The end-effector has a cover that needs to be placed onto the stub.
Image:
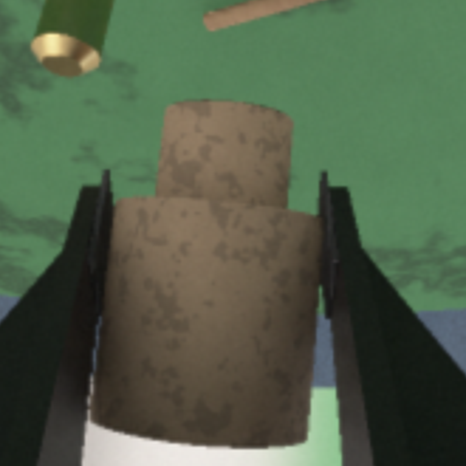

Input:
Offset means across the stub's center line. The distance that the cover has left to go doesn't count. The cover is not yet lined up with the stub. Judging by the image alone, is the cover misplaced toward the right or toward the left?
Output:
Toward the right
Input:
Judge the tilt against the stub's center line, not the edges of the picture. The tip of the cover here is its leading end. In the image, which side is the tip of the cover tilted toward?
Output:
Left
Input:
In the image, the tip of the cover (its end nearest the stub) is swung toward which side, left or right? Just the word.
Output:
left
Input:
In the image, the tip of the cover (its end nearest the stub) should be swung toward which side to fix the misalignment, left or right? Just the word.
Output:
right
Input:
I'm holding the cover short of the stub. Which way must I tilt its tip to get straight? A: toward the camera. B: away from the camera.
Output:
B
